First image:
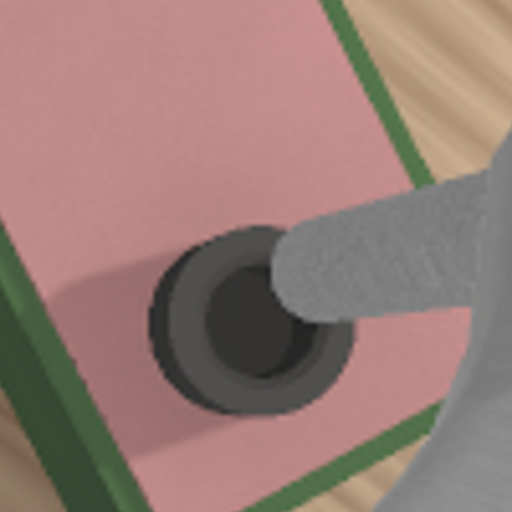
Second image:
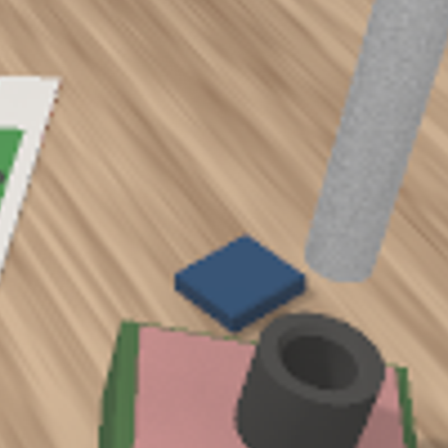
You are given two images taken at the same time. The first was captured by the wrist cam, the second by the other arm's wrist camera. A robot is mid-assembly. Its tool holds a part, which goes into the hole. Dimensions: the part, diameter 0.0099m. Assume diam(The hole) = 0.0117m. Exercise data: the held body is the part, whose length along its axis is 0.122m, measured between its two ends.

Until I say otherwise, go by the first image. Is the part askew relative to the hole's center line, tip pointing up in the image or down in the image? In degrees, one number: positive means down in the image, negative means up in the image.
0
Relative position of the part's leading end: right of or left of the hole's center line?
Right
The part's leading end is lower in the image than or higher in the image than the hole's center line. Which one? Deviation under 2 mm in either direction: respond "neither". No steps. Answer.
Higher
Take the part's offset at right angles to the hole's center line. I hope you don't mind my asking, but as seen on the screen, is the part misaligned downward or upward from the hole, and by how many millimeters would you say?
Upward, 4.2 mm
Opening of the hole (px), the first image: [263, 321]
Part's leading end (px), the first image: [321, 270]
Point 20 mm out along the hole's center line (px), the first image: [302, 313]
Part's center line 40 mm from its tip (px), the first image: [450, 244]
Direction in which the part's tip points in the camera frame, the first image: [-0.38, 0.15, 0.91]
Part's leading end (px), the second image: [338, 260]
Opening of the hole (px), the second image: [322, 357]
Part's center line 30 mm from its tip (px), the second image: [394, 73]
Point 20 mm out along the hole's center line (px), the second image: [360, 254]
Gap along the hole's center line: 20.6 mm
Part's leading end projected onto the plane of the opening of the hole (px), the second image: [300, 366]
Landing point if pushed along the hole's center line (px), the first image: [280, 281]
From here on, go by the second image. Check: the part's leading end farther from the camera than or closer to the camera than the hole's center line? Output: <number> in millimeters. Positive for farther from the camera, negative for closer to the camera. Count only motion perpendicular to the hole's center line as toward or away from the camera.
-3.7
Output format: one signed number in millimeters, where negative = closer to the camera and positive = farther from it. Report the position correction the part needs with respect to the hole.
3.7
